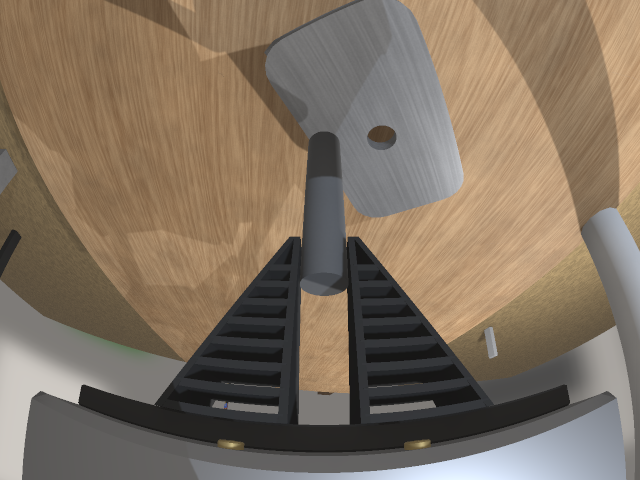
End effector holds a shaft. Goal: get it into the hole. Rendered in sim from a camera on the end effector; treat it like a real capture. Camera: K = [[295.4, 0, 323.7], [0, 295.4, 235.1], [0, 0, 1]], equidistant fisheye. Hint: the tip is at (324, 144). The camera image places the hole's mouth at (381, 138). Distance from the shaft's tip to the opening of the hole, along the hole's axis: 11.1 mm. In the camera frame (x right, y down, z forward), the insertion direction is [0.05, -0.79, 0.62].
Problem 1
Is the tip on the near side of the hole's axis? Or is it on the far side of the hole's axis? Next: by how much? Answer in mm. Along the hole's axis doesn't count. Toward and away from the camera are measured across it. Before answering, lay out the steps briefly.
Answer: Tip at (324, 144), hole at (381, 138)
Gap along the axis ≈ 11.1 mm
Pushed straight in, it lands at (325, 131)
Its miss has a component of 8.9 px to the near side
Scale that way ≈ 1.71 px/mm
Offset = 8.9 / 1.71 = 5.2 mm
Answer: 5.2 mm to the near side
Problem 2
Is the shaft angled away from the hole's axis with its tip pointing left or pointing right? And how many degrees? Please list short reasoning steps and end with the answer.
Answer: Tip at (324, 144)
50 mm back along its center line: (324, 228)
If it were straight, that would be at (317, 228)
The difference has a component of 6.8 px right
At about 2.95 px/mm, that's 6.8 / 2.95 = 2.3 mm
Its back end leans asin(2.3 / 50) = 3° that way, so its tip points left
Answer: 3° left
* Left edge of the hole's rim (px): (366, 138)
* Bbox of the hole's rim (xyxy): [366, 125, 396, 150]
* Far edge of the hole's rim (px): (381, 150)
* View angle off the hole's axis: 33°
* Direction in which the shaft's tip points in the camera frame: [0.00, -0.79, 0.62]
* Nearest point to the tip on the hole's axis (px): (384, 151)
